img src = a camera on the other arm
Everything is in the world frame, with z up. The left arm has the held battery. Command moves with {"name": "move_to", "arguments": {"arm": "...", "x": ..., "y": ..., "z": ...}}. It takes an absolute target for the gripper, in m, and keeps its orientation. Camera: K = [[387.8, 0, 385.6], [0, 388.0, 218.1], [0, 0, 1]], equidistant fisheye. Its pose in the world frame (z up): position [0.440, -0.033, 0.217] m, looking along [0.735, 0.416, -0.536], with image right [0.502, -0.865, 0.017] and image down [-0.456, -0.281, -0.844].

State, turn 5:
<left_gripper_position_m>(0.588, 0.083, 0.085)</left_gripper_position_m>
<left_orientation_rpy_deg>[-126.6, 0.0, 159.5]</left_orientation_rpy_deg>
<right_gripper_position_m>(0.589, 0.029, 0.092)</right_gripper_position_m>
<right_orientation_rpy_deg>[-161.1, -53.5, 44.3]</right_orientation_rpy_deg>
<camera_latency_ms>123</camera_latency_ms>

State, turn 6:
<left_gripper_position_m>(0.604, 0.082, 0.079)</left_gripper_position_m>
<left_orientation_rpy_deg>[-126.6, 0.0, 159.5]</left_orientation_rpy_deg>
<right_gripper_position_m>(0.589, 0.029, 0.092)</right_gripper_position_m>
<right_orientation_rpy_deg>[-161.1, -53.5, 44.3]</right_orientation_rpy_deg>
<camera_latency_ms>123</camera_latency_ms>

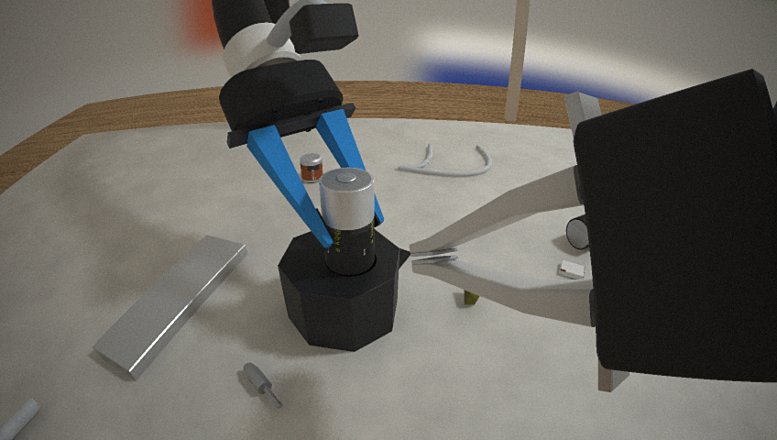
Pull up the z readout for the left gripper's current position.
0.079
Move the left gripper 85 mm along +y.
{"name": "move_to", "arguments": {"arm": "left", "x": 0.604, "y": 0.167, "z": 0.079}}
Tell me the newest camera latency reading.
123 ms
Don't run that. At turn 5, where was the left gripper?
(0.588, 0.083, 0.085)
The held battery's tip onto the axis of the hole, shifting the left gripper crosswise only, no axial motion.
{"name": "move_to", "arguments": {"arm": "left", "x": 0.605, "y": 0.082, "z": 0.079}}
